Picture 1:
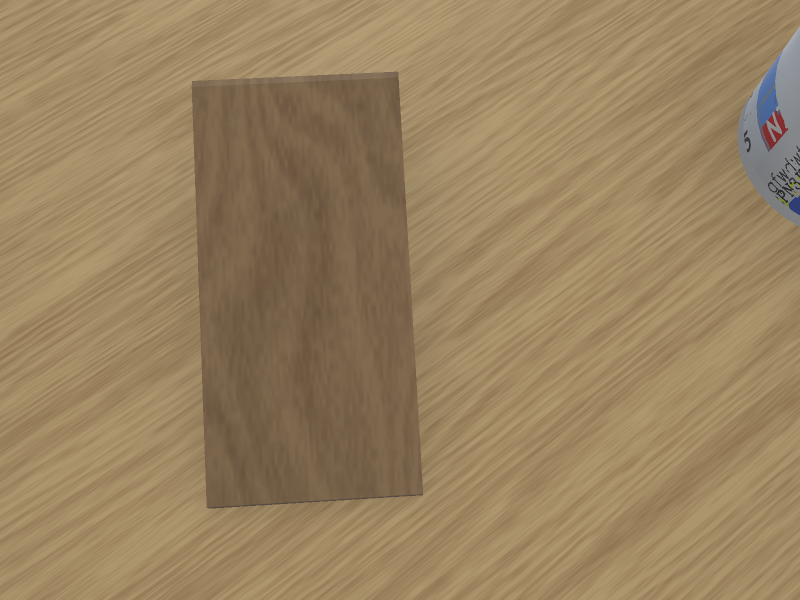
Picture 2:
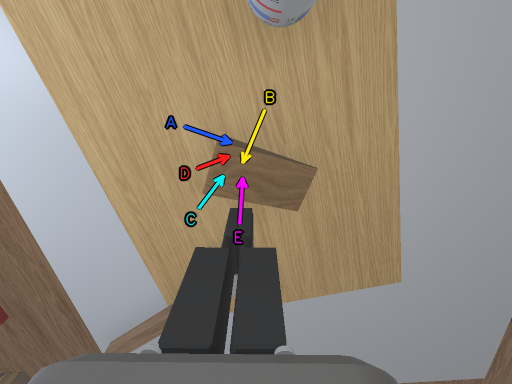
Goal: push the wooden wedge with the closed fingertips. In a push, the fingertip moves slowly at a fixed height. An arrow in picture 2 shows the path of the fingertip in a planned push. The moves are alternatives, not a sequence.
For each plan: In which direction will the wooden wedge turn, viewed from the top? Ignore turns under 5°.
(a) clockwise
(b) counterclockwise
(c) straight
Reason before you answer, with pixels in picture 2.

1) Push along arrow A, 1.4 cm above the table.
Center of mass: (248, 174)
Path: (185, 126) to (230, 142)
Looking along the push, its line passes 2.7 cm left of the center of mass.
Pushing on the left turns it clockwise.
Answer: a

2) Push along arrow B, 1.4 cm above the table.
Center of mass: (248, 174)
Path: (264, 110) to (243, 161)
Looking along the push, its line passes 1.1 cm right of the center of mass.
Pushing on the right turns it counterclockwise.
Answer: b
